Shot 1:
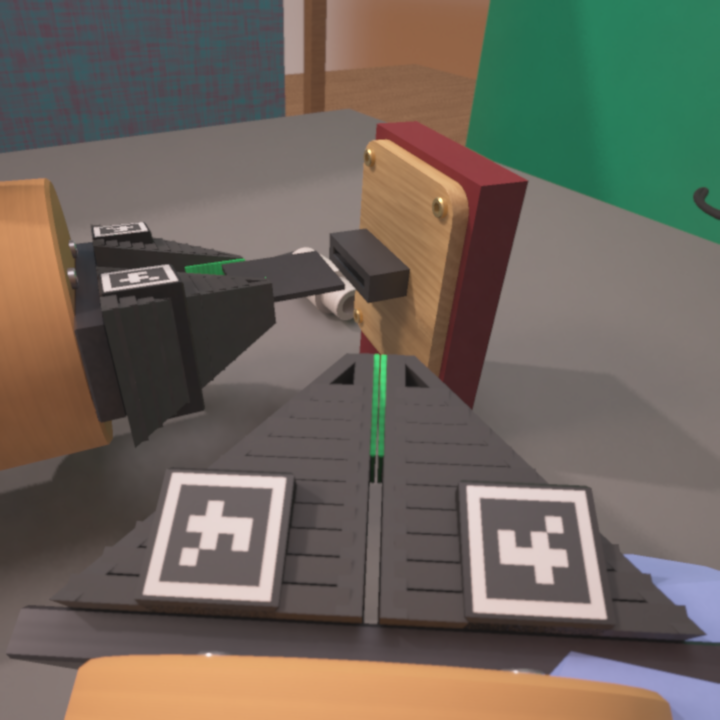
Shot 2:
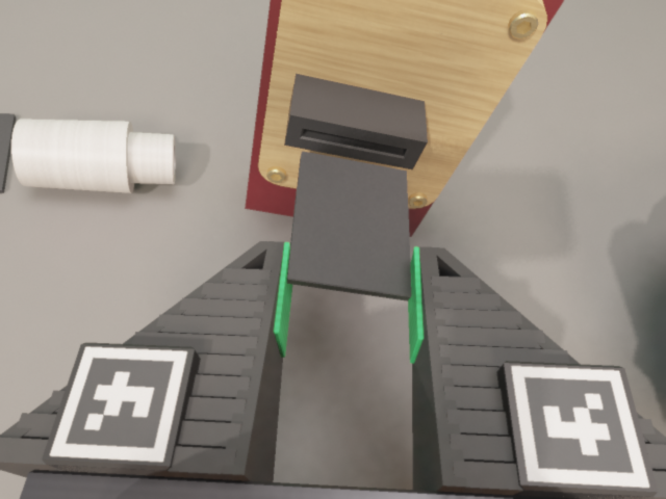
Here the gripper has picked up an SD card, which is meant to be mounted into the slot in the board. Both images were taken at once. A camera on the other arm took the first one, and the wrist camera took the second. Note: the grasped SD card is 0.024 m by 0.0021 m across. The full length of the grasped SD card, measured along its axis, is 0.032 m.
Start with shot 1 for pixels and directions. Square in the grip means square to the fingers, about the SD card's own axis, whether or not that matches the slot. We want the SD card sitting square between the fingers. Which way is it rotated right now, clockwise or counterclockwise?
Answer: Right now it's rotated clockwise, by 13°.

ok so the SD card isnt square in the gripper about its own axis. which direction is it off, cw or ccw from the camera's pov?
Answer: cw

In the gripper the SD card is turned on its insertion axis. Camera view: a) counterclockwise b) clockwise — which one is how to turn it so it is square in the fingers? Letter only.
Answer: a
